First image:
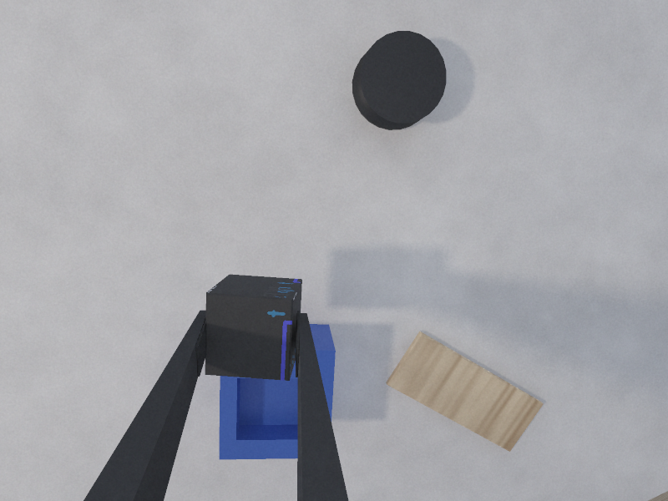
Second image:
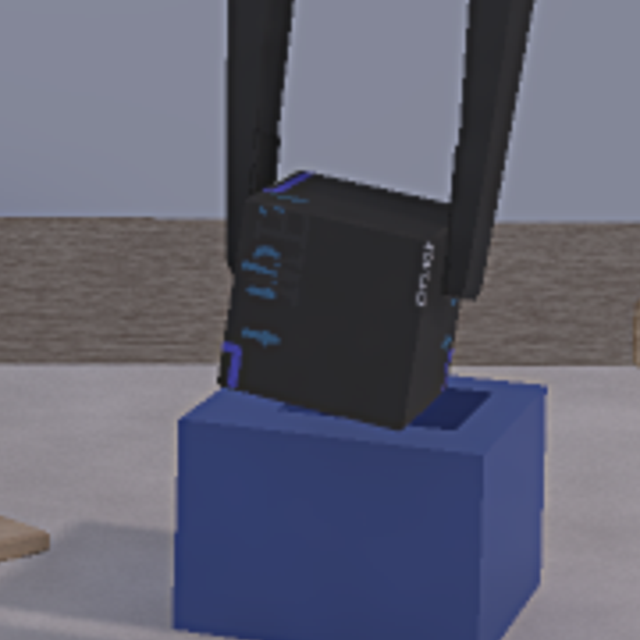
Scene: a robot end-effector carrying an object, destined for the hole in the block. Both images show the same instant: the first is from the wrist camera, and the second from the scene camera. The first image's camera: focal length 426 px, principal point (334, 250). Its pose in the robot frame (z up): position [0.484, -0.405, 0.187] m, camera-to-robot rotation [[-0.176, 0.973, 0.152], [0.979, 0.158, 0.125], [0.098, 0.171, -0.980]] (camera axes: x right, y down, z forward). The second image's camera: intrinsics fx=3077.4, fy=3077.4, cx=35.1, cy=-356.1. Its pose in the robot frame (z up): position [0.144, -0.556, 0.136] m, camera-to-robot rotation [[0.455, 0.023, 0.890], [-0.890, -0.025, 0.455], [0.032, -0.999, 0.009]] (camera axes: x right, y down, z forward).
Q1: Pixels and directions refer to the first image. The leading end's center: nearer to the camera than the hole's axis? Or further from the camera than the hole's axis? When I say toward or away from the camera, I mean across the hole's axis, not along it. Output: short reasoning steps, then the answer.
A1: The first image: leading end at (264, 311), hole at (270, 409)
The second image: leading end at (333, 389), hole at (386, 401)
Let g be the gap along the axis, d the offset away from the first image's camera, and s the offset to the right in the first image
s ≈ -6.7 mm
In the first image it looks -32.0 mm out along the axis: 0.5 g + 0.86 d + 0.03 s = -32.0
In the second image it looks 1.1 mm out along the axis: 0.97 g + 0.21 d + 0.07 s = 1.1
Solving: g = 11.0 mm, d = -43.4 mm
Final answer: Nearer

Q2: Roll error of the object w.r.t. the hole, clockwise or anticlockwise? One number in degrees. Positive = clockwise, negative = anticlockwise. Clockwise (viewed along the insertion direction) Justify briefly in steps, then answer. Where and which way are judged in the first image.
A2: Across its leading end, its midline runs from (230, 309) to (299, 313)
Matched to the hole, that would run from (230, 309) to (299, 313)
So it's rolled about 0°
Final answer: 0

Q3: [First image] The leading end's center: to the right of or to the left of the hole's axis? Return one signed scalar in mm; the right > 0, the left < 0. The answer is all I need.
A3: -6.7
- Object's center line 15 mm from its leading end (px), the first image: (255, 325)
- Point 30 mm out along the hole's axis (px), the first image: (266, 459)
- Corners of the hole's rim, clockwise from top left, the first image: (237, 378), (305, 378), (302, 439), (236, 440)
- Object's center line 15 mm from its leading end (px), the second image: (350, 279)
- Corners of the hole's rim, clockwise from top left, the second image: (276, 410), (323, 373), (492, 392), (455, 431)
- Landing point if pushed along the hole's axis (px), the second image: (330, 472)
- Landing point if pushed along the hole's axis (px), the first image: (266, 302)
